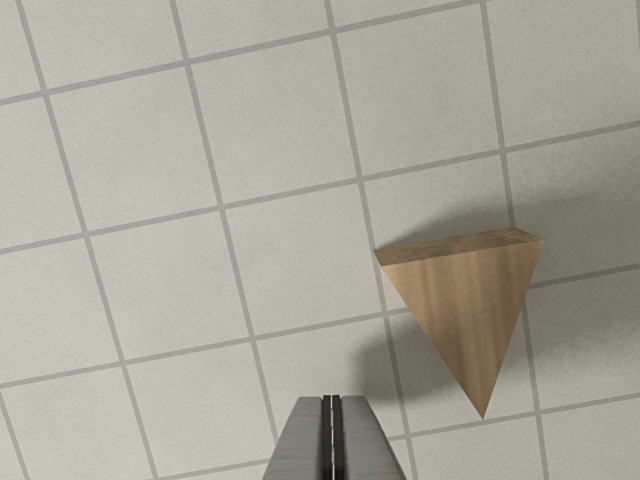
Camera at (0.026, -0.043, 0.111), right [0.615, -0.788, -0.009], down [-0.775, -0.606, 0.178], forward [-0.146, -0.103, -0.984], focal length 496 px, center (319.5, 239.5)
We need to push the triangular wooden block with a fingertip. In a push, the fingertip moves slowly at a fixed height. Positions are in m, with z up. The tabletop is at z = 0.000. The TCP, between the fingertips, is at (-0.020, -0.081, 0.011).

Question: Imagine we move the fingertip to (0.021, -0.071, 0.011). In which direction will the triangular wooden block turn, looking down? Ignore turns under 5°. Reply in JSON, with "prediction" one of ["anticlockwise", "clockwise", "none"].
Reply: {"prediction": "clockwise"}

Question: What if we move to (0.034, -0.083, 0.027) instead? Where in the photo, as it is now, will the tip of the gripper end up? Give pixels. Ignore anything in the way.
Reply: (535, 258)
